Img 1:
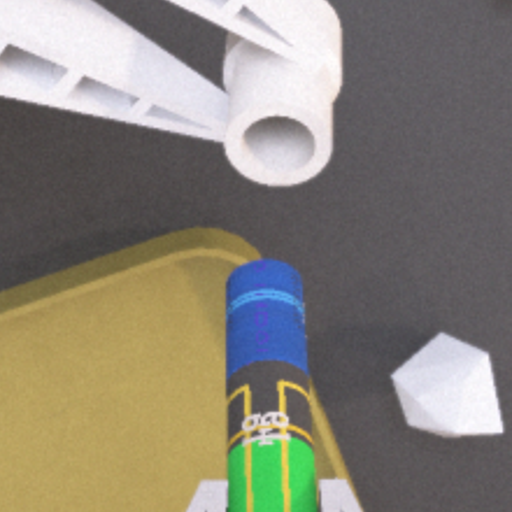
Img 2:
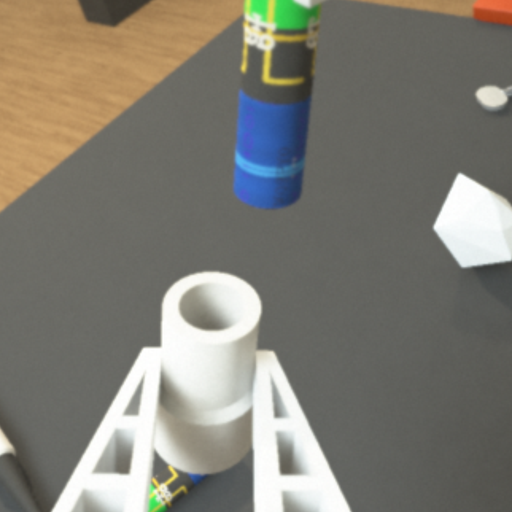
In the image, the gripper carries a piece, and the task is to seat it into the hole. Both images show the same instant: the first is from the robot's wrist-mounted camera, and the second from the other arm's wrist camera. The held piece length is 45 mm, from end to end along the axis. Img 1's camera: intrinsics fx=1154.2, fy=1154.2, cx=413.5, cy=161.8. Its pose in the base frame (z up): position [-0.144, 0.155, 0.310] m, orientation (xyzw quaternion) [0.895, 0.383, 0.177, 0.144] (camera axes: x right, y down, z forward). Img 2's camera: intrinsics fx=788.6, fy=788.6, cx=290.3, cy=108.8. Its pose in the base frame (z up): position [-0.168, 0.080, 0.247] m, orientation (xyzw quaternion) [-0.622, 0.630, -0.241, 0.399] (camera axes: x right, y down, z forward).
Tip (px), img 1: (263, 283)
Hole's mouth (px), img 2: (212, 306)
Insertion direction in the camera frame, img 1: [-0.05, -0.64, 0.77]
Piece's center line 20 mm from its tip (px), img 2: (277, 73)
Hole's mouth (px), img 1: (278, 145)
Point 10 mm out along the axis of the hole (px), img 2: (215, 259)

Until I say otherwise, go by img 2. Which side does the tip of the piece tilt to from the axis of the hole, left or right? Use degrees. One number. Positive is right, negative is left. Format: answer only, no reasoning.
+1.0
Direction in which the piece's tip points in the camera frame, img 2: [-0.08, 0.90, 0.43]
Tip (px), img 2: (267, 192)
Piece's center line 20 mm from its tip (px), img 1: (268, 401)
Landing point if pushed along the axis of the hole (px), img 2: (257, 289)

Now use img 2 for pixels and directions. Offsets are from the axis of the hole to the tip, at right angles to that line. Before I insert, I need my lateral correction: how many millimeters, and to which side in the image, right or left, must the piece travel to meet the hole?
7.1 mm, left

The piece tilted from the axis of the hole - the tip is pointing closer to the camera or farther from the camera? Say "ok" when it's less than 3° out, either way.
Closer

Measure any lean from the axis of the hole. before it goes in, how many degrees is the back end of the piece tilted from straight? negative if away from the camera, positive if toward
-4.7°
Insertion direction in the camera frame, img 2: [-0.10, 0.86, 0.50]
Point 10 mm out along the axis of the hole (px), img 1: (275, 189)

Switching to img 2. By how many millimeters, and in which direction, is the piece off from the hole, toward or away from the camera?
4.5 mm away from the camera

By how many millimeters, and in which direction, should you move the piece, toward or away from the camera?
4.5 mm toward the camera
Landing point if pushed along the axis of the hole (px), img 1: (270, 187)

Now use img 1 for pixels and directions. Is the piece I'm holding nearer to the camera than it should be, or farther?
It's farther than it should be.

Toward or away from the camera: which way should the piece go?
Toward the camera
